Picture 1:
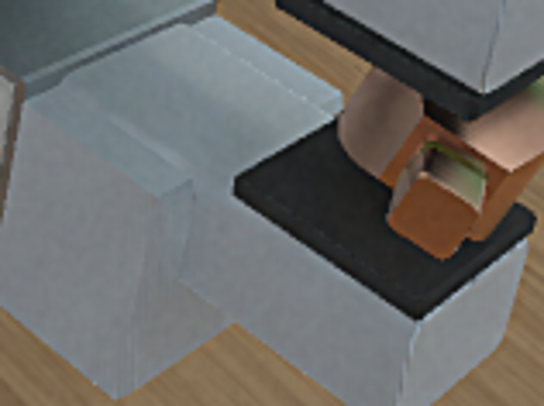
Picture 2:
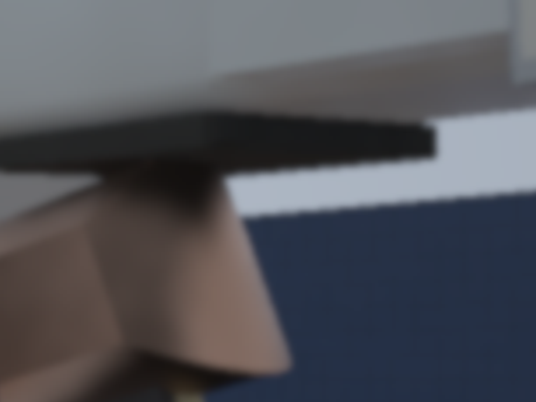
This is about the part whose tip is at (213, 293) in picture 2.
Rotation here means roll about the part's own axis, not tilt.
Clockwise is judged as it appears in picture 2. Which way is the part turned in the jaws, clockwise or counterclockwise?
counterclockwise
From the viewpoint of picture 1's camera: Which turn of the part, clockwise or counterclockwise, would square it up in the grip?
counterclockwise
